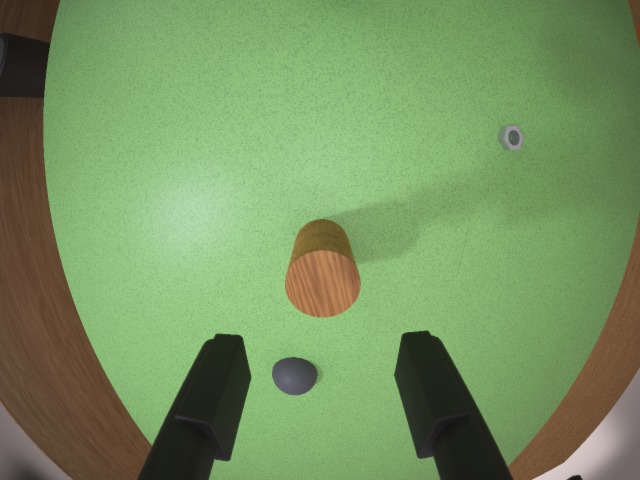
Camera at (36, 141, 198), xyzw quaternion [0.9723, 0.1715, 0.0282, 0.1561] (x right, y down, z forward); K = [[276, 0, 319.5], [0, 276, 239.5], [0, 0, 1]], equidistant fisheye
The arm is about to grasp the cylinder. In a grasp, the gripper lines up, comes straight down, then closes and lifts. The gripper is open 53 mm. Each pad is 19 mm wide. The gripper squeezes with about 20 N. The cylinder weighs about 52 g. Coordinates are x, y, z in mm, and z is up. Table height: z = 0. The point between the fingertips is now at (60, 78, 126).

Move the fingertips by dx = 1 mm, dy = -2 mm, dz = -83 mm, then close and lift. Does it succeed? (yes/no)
yes

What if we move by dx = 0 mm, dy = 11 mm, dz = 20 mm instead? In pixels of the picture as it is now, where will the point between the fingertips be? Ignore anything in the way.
(336, 383)

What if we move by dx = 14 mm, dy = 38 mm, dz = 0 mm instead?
(408, 280)

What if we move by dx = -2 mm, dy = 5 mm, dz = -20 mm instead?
(322, 314)

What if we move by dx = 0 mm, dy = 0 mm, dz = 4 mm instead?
(322, 367)
